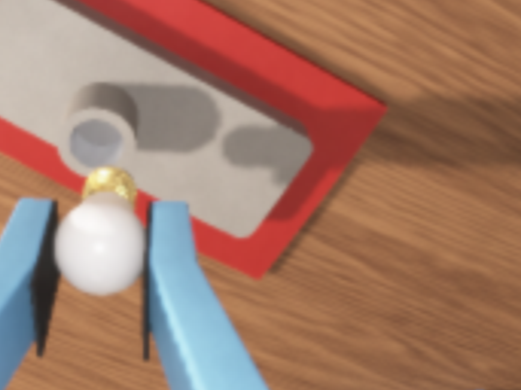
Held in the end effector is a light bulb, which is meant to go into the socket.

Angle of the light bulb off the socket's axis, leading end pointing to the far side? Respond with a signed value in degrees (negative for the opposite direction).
0

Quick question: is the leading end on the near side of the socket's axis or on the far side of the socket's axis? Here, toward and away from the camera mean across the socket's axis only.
far side

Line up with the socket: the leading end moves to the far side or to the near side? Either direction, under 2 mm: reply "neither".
near side

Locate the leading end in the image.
(111,187)

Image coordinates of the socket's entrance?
(96,144)

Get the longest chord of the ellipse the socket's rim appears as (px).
56

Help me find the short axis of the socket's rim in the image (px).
49

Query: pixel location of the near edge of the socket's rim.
(100,119)

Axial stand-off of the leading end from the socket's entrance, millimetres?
9.7 mm

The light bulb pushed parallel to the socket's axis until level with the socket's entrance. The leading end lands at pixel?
(113,170)

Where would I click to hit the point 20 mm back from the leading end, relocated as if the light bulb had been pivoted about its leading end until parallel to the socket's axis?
(104,228)
